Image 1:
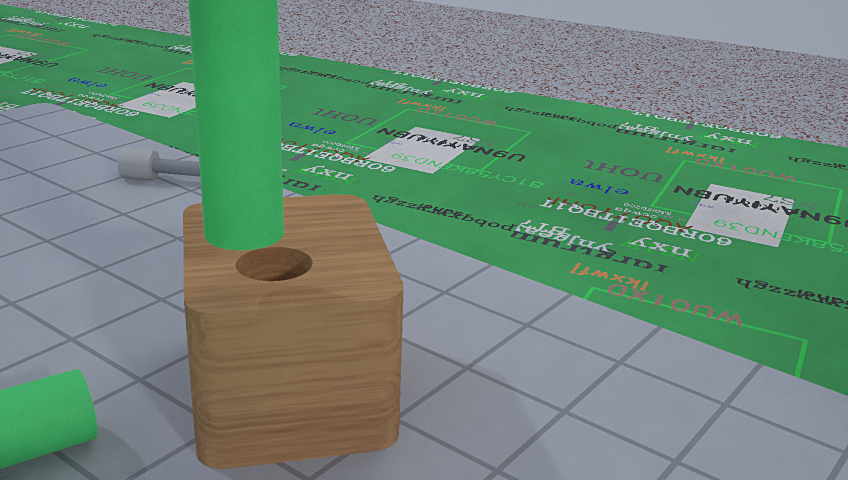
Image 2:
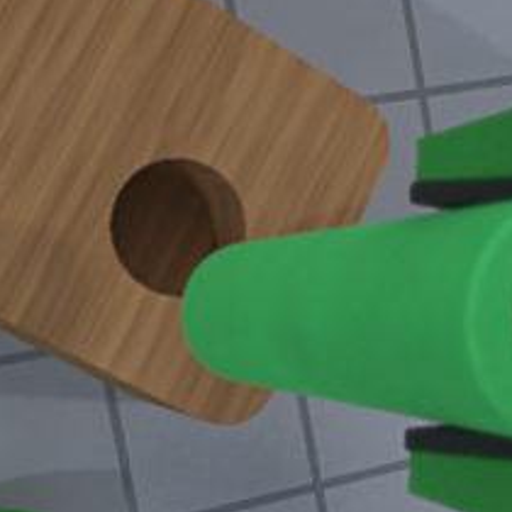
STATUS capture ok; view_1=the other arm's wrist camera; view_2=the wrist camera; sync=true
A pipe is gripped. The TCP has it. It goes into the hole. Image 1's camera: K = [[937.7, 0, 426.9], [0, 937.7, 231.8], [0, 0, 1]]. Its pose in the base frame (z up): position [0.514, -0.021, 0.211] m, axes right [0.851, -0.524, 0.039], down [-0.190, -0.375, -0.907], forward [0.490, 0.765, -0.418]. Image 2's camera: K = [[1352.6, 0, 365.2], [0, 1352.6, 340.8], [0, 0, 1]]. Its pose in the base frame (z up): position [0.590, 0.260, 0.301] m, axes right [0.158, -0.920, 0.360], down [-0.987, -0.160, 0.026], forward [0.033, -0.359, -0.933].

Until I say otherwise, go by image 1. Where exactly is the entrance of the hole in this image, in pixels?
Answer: [274, 263]

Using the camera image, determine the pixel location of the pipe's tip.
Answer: [244, 233]

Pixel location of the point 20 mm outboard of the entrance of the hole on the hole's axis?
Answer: [272, 201]

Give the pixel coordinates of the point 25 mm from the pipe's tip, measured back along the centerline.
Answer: [240, 147]

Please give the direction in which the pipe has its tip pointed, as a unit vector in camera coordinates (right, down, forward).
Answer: [-0.04, 0.91, 0.42]

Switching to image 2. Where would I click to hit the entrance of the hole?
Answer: [179, 227]

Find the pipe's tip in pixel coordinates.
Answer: [250, 312]

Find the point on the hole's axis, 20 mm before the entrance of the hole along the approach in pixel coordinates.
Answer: [210, 220]

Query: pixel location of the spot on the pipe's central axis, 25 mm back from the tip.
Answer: [301, 313]

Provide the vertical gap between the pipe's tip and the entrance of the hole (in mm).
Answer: 16 mm

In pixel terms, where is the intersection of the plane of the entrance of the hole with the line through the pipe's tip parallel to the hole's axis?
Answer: [222, 312]

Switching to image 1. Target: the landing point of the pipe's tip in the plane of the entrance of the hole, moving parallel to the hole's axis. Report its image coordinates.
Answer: [246, 285]

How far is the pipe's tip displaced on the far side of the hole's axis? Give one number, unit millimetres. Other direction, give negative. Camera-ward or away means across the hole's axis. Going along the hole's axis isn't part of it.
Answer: -13

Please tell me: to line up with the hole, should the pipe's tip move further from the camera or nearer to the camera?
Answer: further

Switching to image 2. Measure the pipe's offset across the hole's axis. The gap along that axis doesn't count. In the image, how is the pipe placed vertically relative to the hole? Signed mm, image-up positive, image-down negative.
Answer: -14 mm

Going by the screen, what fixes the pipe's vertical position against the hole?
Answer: Bring it higher
